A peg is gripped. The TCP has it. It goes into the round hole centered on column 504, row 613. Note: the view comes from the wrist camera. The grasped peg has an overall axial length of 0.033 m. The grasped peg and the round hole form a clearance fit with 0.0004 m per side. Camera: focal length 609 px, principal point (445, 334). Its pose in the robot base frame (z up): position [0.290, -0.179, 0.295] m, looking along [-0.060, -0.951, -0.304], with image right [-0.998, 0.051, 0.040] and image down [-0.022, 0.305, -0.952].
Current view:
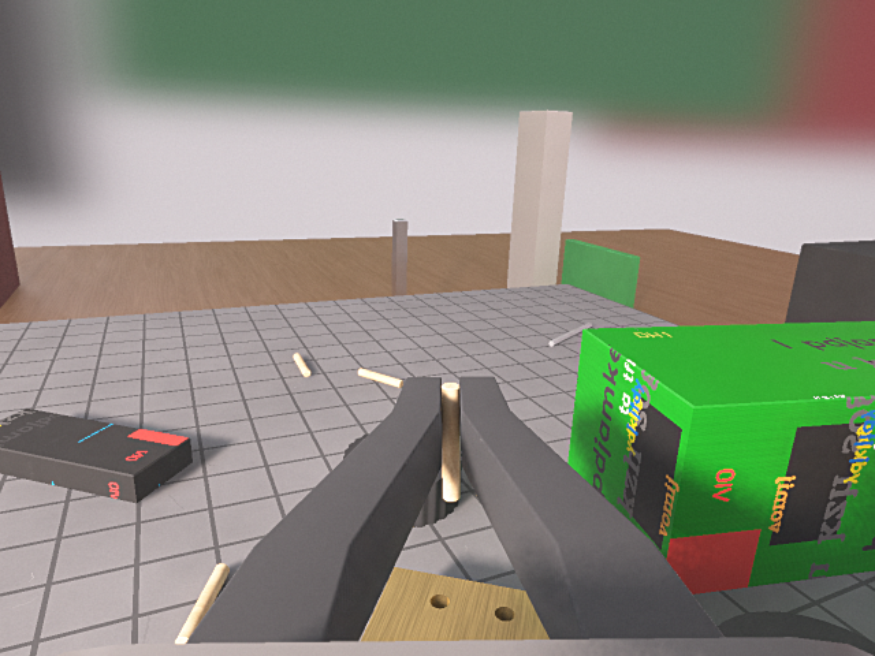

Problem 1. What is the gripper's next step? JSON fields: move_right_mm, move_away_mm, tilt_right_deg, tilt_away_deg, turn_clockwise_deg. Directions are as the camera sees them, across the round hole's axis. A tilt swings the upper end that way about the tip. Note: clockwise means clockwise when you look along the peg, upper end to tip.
{"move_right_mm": 16.9, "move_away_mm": -3.9, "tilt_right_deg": 3, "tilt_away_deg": -1, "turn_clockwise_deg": 0}
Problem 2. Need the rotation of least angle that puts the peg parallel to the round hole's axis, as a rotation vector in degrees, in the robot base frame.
[-1, -3, 0]
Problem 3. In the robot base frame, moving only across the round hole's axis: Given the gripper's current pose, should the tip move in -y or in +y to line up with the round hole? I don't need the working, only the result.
+y
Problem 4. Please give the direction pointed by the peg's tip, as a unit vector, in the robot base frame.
[-0.05, 0.02, -1.00]
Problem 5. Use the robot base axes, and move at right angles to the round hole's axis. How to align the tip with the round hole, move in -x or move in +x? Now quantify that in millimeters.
-x, 16.1 mm
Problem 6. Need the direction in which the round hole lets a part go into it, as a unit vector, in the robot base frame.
[0.00, 0.00, -1.00]
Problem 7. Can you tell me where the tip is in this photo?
(451, 497)
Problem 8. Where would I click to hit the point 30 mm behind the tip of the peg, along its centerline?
(450, 396)
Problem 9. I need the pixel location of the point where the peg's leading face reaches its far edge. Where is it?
(452, 492)
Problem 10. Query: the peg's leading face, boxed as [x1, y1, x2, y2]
[442, 492, 460, 502]
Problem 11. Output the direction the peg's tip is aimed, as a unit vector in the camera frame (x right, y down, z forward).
[0.01, 0.96, 0.28]
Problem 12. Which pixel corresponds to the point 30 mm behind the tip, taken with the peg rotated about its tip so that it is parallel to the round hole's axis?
(456, 397)
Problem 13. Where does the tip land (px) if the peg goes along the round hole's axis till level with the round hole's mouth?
(446, 598)
